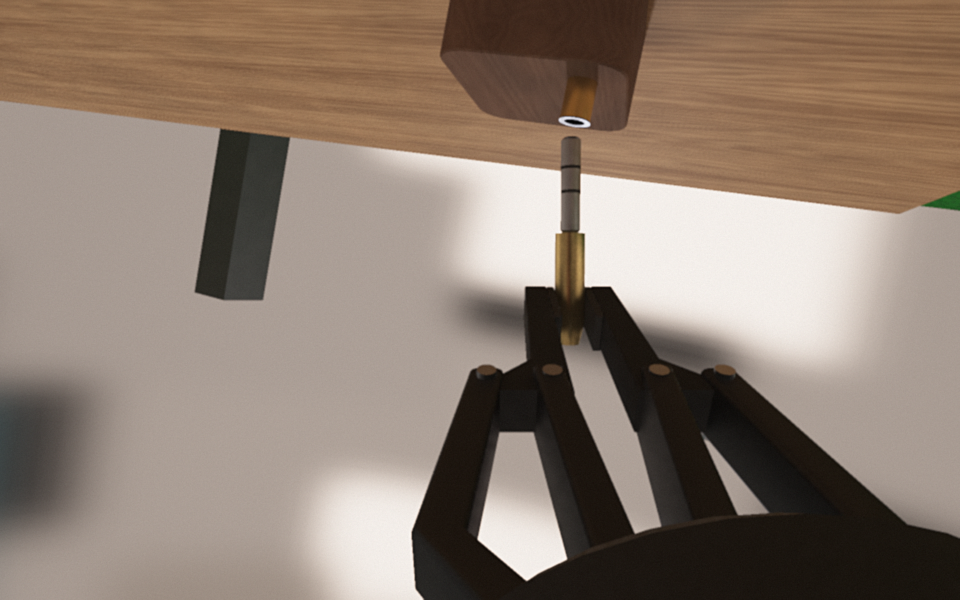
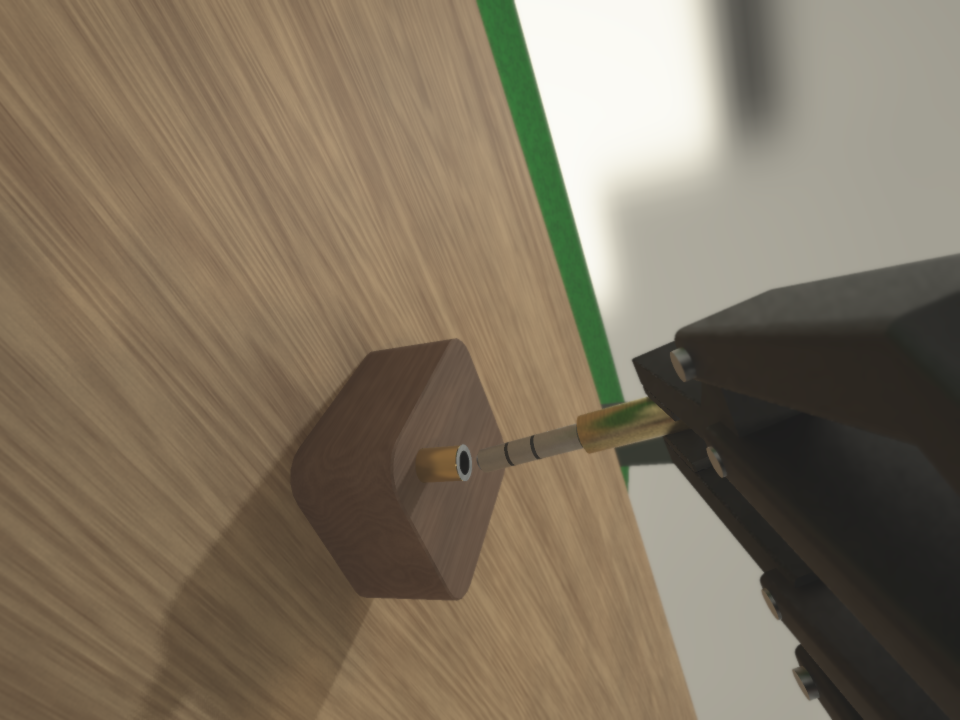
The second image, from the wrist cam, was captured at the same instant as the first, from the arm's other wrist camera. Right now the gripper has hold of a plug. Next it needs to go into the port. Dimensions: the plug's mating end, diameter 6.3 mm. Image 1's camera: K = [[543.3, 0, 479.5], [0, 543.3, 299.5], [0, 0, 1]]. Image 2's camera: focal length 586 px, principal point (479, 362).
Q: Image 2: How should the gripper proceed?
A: Tilt the plug's tail end 9 degrees toward the bottom of the picture and 6 degrees to the far side, pivoting on its tip. Then guide it straight in.
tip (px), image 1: (571, 137)
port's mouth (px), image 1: (574, 122)
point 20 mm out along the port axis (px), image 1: (561, 185)
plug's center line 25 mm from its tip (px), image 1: (570, 217)
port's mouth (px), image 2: (464, 462)
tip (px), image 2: (480, 461)
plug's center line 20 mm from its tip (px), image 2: (548, 444)
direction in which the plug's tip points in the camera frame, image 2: [-0.85, 0.30, 0.43]
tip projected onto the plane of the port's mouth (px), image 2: (464, 462)
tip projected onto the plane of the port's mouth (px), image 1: (574, 122)
